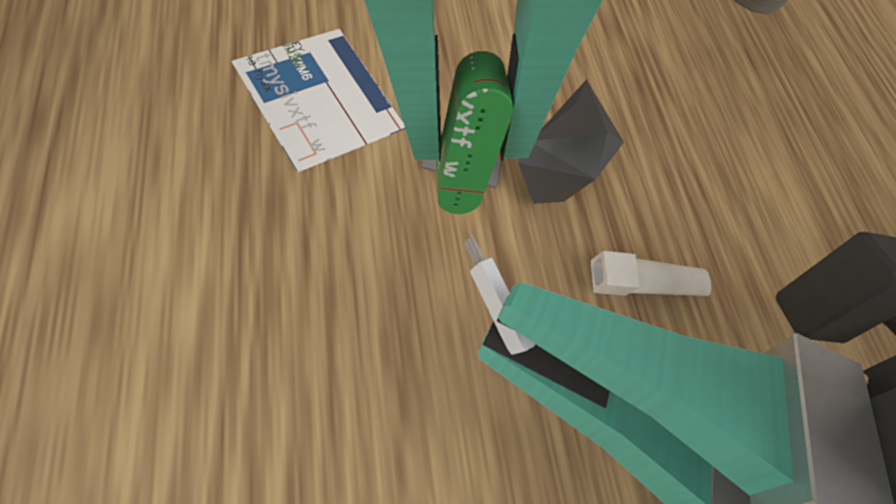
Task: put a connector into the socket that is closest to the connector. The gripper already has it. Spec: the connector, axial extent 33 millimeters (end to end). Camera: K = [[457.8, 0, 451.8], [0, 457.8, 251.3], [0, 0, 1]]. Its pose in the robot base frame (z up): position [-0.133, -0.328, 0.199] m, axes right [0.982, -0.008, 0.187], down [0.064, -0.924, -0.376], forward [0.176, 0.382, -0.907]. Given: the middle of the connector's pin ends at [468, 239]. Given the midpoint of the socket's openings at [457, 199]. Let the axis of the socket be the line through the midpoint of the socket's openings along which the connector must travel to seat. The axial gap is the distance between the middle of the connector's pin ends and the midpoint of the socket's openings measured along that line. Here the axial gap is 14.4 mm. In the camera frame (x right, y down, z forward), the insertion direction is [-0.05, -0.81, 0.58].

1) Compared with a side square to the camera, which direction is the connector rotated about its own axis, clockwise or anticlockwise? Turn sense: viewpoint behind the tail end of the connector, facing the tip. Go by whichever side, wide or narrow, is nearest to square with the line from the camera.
Clockwise
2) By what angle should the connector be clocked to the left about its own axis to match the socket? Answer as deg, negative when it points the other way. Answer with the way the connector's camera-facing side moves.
3
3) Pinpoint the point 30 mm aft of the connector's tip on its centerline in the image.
[517, 339]
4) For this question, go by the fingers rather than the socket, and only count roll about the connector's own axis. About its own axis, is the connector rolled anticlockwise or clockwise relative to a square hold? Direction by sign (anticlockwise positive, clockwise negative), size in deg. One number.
6
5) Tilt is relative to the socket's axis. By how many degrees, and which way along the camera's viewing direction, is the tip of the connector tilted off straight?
25° toward the camera
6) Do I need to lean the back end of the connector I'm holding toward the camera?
Yes.
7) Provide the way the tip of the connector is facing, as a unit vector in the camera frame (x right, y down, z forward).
[-0.43, -0.89, 0.18]
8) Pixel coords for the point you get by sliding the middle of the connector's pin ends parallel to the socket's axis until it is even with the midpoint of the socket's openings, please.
[464, 200]
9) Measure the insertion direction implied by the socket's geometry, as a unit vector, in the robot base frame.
[0.00, 0.97, -0.23]
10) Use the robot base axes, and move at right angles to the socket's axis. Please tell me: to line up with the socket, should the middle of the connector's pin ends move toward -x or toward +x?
-x
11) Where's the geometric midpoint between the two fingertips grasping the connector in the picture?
[494, 320]
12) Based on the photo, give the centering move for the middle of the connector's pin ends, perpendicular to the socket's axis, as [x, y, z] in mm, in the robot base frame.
[-2.1, 0.0, 0.1]
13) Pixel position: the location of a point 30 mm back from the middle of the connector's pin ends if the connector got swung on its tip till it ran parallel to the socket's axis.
[476, 339]
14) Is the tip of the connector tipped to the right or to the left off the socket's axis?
Left
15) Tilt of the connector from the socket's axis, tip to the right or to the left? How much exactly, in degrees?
Left, 21°
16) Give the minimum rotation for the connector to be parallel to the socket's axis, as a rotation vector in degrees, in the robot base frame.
[-18, -6, -26]
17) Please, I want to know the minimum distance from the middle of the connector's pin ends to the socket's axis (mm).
2 mm
